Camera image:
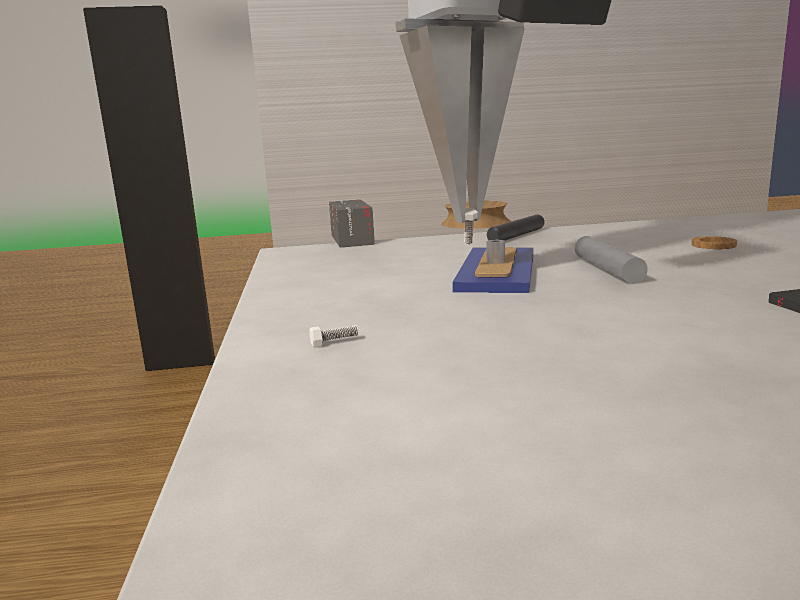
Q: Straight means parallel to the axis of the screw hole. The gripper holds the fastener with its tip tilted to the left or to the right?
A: The tip is tilted to the left.

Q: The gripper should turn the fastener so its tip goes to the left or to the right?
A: So the tip goes to the right.

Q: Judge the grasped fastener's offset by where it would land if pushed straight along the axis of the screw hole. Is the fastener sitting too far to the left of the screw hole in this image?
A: Yes

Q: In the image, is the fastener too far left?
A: Yes

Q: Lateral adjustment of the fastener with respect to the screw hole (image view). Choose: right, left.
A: Right

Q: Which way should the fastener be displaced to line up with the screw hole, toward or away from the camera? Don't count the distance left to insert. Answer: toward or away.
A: away

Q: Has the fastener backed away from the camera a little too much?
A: No

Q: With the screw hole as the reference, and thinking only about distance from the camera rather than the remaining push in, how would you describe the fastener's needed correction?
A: Further from the camera
